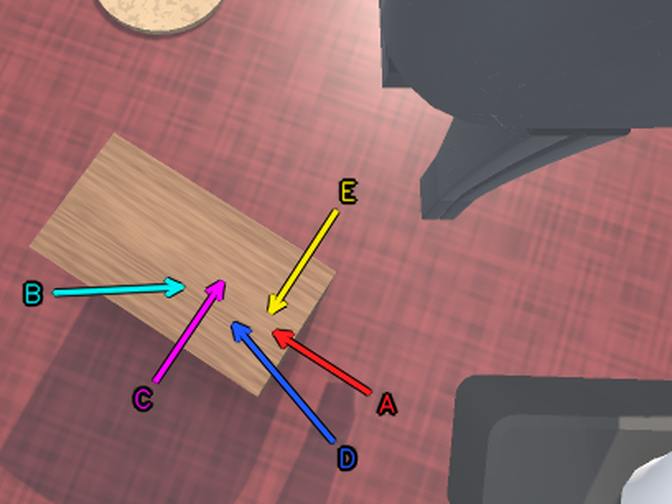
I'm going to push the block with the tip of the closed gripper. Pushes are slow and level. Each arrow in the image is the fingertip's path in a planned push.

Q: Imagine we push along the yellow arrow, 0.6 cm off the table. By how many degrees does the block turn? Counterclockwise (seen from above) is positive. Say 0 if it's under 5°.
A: -29
